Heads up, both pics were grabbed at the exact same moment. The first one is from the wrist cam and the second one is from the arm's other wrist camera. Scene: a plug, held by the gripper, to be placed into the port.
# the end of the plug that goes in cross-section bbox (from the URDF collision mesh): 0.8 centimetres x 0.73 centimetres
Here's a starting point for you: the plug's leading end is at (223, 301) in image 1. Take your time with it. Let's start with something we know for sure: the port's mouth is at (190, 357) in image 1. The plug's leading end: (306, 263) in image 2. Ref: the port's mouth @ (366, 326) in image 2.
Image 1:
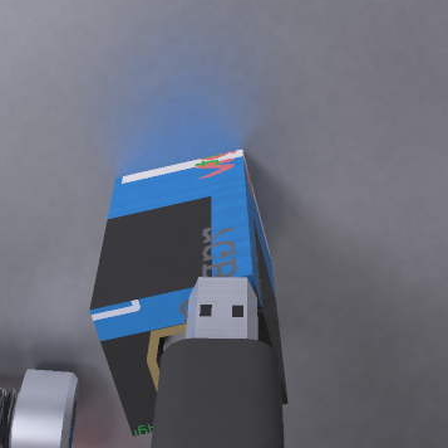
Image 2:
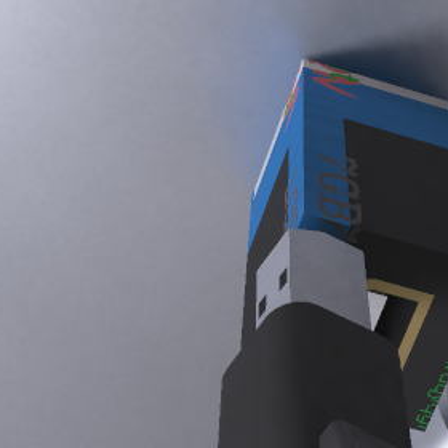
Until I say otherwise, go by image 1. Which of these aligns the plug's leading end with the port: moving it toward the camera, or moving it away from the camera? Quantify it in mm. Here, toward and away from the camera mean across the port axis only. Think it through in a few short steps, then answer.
Image 1: tip at (223, 301), port at (190, 357)
Image 2: tip at (306, 263), port at (366, 326)
Let g be the gap along the axis, d the offset away from image 1's camera, and s the offset to the right in image 1
s ≈ 3.9 mm
In image 1 it looks -6.1 mm out along the axis: 0.66 g + 0.75 d - 0.02 s = -6.1
In image 2 it looks -5.0 mm across the axis (right is positive): 0.79 d + 0.61 s = -5.0
Solving: g = 1.5 mm, d = -9.3 mm
Final answer: away, 9.3 mm
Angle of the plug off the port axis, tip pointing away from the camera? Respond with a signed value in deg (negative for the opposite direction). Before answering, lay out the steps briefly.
If it were straight, the plug would be seen about 38° from end-on
It's seen about 41° from end-on
Its tail end leans 41 - 38 = 3° away from the camera, so its tip points toward the camera
Final answer: -3
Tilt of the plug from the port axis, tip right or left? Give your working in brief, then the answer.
Tip at (223, 301)
10 mm back along its center line: (221, 367)
If it were straight, that would be at (224, 363)
The difference has a component of 3.7 px left
At about 9.36 px/mm, that's 3.7 / 9.36 = 0.4 mm
Its tail end leans asin(0.4 / 10) = 2° that way, so its tip points right
Final answer: right
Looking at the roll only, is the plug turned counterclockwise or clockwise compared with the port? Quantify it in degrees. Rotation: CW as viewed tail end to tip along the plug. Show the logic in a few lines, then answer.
Across its tip, its midline runs from (189, 301) to (257, 301)
Matched to the port, that would run from (190, 307) to (256, 295)
So it's rolled about 13° clockwise
Final answer: clockwise, 13°
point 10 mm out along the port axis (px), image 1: (189, 422)
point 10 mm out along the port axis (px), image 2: (373, 407)
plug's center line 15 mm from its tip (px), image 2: (311, 397)
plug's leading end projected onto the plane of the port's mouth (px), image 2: (306, 252)
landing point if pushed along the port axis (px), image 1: (222, 292)
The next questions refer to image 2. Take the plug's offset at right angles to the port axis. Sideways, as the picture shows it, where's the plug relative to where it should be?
Too far left
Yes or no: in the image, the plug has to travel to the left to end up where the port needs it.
No
